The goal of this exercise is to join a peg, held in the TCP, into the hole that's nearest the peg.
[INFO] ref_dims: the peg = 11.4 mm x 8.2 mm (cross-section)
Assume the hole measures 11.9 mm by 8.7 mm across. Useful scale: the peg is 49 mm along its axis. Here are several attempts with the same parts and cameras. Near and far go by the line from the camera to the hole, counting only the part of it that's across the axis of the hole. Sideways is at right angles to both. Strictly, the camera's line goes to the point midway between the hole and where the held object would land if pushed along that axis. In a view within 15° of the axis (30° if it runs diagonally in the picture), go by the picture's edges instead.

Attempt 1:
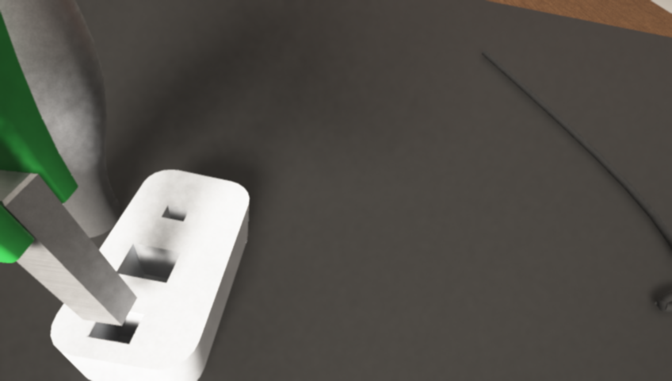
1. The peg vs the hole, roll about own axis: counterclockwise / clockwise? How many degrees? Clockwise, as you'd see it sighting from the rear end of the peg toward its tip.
clockwise, 2°
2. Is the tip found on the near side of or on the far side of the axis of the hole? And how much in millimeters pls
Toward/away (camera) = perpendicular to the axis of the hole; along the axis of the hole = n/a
near side, 1.1 mm
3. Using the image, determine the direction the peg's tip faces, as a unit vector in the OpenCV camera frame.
[0.00, 0.69, 0.72]

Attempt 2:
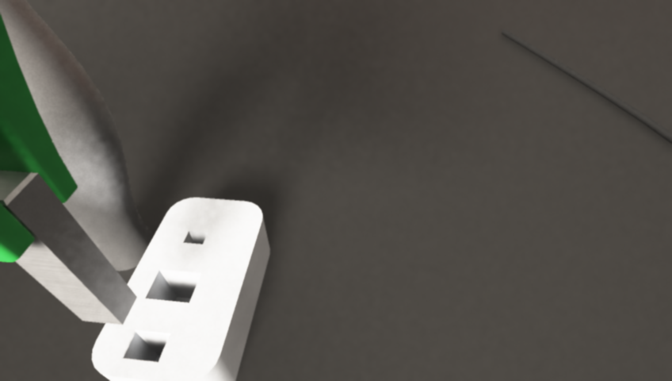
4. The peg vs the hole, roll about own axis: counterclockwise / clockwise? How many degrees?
0°
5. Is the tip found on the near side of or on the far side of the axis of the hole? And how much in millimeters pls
0.0 mm
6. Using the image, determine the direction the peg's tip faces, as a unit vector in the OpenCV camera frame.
[0.00, 0.69, 0.72]
